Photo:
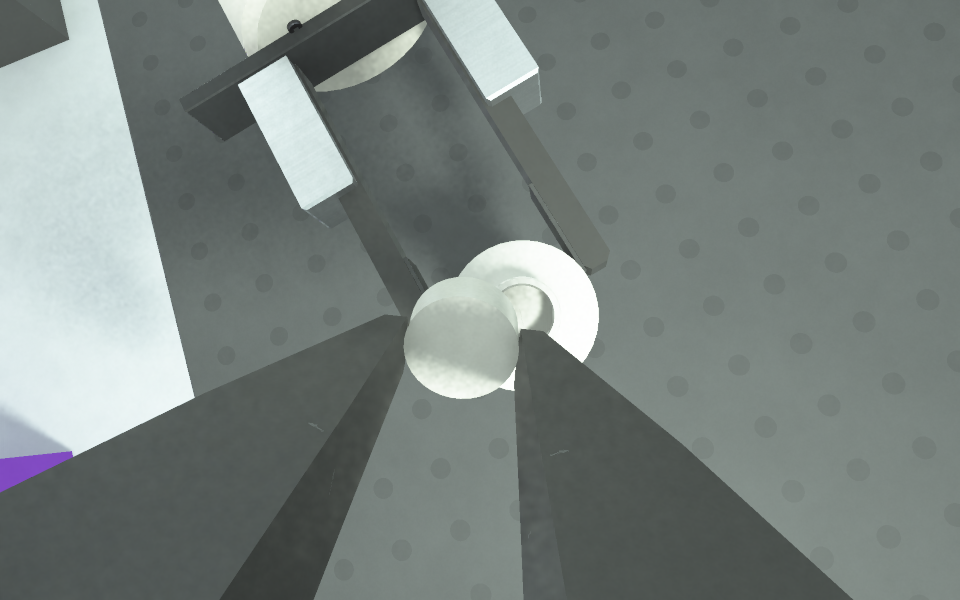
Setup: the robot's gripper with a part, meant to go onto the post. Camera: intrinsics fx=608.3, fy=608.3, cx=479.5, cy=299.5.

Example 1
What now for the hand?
Swing the part's rear end 25° toward the top of the picture, pivoting on its leading end. Shift the part 13.6 mm to the right and 2.6 mm toward the top of the picture. Then slide it straight on.
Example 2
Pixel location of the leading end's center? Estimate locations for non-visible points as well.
[464, 326]
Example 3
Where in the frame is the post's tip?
[522, 315]
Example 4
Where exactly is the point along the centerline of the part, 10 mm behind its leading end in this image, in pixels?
[461, 346]
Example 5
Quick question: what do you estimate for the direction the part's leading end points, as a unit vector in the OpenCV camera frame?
[0.04, -0.40, 0.92]
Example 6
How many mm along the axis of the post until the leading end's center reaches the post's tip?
Hard to tell from nearly end-on: about 8 to 25 mm. A look from the side would settle it.
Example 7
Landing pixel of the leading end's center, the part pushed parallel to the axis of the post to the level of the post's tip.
[471, 325]
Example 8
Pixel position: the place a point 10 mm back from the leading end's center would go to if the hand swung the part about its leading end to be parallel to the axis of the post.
[460, 326]
